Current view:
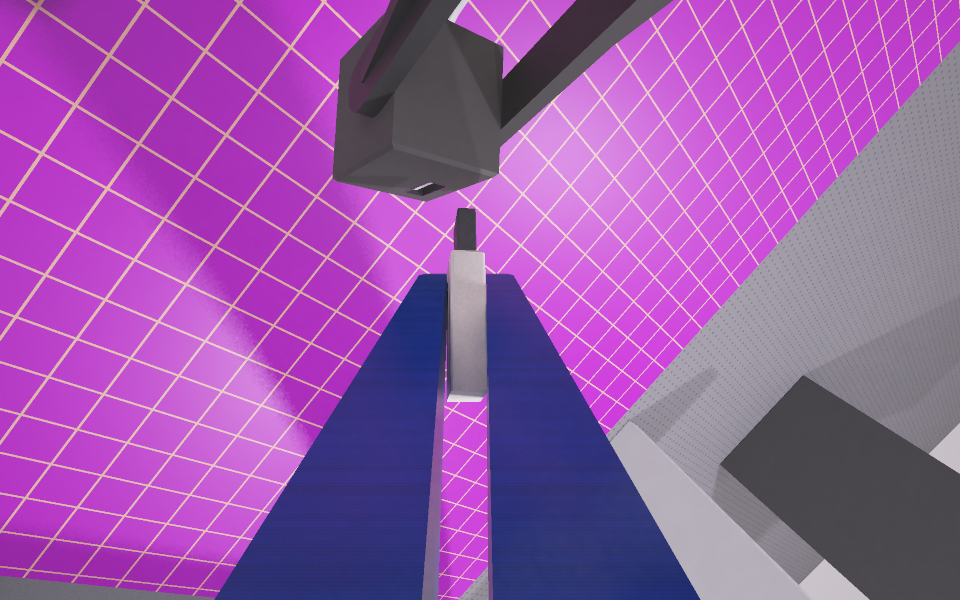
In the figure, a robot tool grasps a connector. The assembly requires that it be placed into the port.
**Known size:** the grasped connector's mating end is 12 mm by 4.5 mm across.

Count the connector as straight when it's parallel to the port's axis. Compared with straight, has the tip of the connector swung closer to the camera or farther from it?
farther
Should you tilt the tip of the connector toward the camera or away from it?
toward
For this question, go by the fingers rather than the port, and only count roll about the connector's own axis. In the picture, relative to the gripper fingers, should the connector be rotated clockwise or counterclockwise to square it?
It should be rotated counterclockwise.
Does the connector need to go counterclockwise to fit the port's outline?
No
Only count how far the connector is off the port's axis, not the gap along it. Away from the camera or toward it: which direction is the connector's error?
Toward the camera.
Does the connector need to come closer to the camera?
No.
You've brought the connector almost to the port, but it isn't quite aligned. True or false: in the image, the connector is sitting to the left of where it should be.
False
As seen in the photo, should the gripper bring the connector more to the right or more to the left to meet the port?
It should bring it more to the left.
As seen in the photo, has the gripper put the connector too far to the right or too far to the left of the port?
It has put it too far to the right.
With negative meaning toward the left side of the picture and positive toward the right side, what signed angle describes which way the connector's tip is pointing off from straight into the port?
-2°
